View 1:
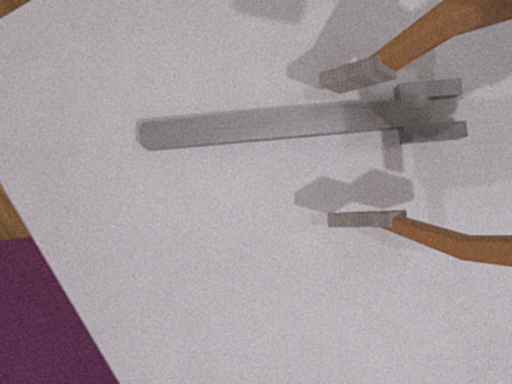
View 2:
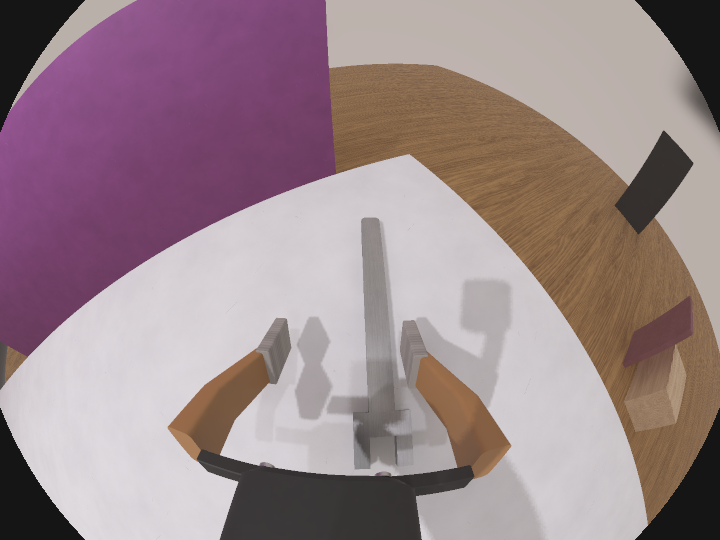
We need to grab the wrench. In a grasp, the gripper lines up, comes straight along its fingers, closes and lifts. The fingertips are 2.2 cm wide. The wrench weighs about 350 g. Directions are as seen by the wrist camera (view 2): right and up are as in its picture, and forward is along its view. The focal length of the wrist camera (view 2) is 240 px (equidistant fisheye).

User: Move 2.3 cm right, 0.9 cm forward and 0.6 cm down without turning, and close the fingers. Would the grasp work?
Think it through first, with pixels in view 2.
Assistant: Open fingertips: (325, 339) and (430, 338)
Their height above the table: 1.6 cm
Way in: clear.
The fingers overlap it by 0.5 cm from their tips.
Width at the pads: 1.7 cm
Once gripped, the pads press on it head-on.
Weight: about 350 g
Center of mass: (377, 337)
The pads can hold that.
Answer: Yes

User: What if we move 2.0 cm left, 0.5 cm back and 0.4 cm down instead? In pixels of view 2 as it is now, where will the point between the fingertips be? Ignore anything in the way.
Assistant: (312, 343)

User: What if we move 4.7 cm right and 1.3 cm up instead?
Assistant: (415, 316)

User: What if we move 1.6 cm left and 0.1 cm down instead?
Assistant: (320, 337)
